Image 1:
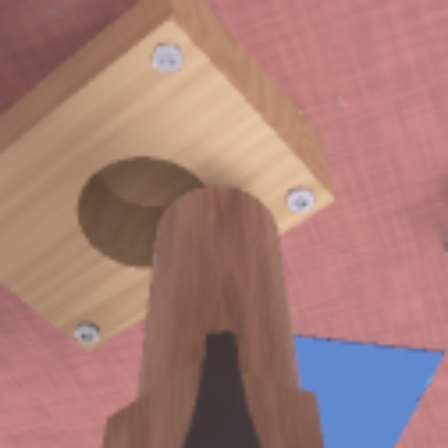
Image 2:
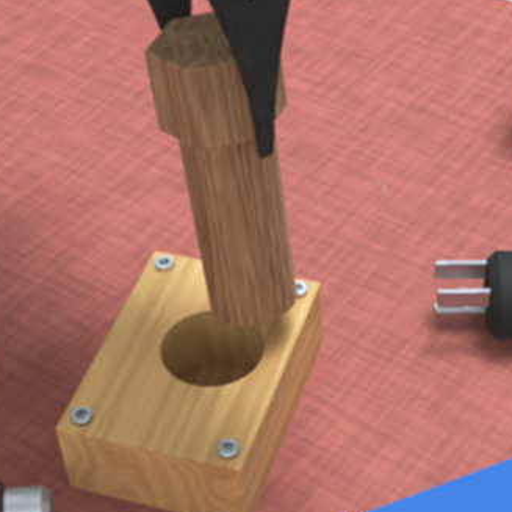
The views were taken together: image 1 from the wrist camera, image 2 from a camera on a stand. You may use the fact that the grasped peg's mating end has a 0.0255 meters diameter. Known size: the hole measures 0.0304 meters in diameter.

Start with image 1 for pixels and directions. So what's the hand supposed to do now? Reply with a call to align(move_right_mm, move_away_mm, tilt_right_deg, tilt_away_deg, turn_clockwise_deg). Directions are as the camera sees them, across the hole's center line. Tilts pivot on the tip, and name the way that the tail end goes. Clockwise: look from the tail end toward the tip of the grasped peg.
align(-15.4, 2.2, 0, 8, 0)
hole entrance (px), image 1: (146, 215)
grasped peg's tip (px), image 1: (217, 241)
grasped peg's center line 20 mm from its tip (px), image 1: (218, 296)
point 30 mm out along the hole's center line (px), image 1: (135, 310)
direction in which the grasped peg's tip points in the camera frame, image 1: [0.01, -0.44, 0.90]
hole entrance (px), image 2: (212, 347)
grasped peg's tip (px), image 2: (253, 298)
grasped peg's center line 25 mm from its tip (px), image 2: (241, 226)
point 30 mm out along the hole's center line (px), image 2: (203, 272)
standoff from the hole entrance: 10.4 mm
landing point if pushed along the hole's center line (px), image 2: (255, 323)
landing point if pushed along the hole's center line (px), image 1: (217, 211)
